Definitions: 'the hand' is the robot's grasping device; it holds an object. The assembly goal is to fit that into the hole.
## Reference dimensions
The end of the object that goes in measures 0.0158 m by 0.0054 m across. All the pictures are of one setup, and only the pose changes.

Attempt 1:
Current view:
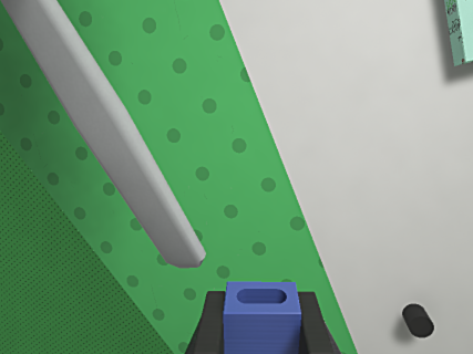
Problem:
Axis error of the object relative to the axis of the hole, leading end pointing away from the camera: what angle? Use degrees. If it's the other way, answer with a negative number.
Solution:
10

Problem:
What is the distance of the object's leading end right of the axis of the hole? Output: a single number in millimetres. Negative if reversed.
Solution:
-24.7

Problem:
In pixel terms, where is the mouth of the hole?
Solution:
(261, 296)

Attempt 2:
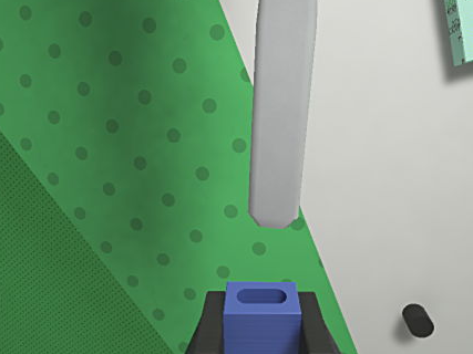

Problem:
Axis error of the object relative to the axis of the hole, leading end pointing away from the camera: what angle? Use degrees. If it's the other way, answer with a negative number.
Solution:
-4

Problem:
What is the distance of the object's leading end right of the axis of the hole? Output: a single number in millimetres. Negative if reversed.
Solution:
2.7

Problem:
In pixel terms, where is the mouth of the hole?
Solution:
(261, 296)

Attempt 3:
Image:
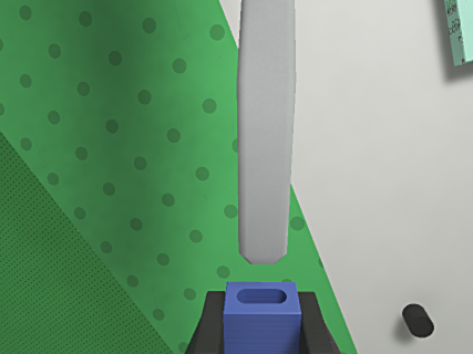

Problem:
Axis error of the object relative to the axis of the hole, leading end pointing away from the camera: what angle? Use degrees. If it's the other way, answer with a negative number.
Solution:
0

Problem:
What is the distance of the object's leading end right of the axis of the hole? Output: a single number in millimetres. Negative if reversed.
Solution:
0.0

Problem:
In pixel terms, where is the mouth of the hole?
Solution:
(261, 296)

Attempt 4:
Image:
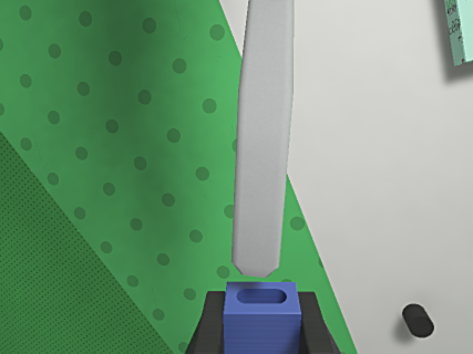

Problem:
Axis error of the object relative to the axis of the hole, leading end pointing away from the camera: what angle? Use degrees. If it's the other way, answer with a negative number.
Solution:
-7

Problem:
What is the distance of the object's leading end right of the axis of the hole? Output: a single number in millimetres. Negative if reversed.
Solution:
-2.6

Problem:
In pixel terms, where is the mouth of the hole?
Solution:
(261, 296)
